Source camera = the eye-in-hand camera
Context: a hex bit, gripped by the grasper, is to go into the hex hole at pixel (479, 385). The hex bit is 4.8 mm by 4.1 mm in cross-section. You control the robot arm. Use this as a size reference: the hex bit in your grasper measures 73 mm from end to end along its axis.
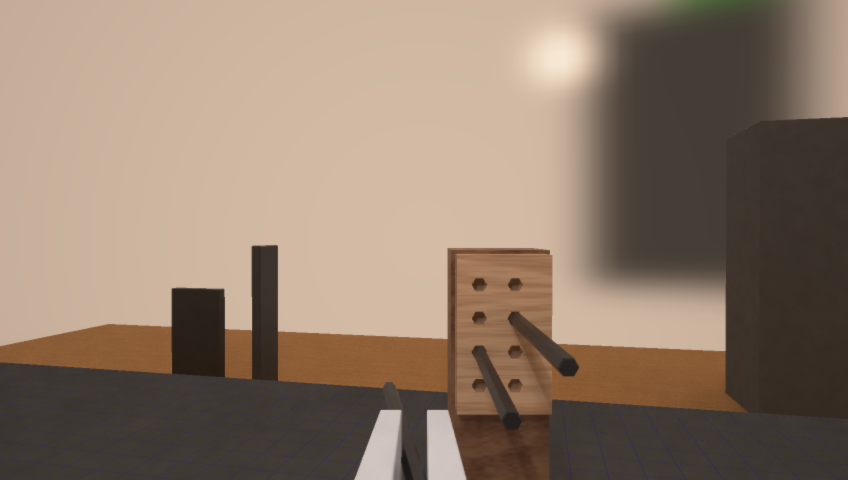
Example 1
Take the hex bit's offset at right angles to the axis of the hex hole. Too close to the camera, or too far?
Too close.
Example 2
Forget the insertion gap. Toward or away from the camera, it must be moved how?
Away from the camera
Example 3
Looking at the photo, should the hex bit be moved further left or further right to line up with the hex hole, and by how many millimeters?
Further right, 31.4 mm
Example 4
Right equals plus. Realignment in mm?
31.4 mm
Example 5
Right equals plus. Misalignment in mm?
-31.4 mm
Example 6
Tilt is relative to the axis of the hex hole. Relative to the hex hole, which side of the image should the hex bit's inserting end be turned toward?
Right
